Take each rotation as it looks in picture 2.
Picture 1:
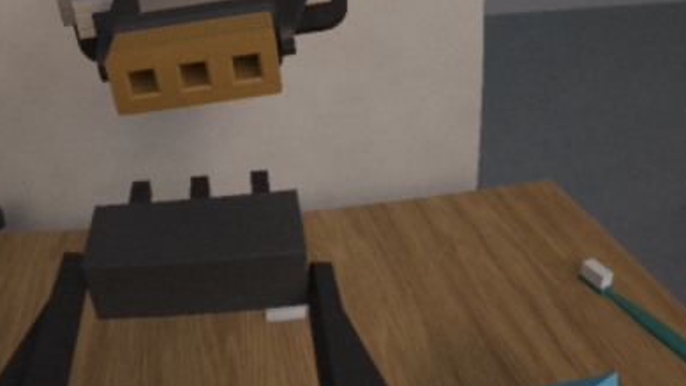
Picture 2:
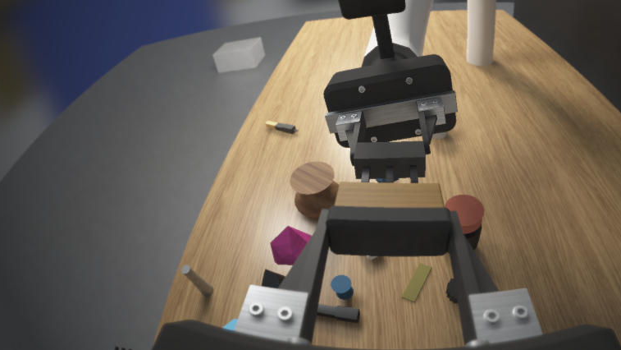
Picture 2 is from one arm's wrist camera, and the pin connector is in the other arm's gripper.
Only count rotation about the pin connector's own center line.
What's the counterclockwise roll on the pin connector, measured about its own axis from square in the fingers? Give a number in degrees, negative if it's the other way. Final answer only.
-8.9

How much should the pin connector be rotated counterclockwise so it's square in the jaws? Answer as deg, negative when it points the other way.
+8.9

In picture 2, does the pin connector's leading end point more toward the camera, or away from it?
Toward
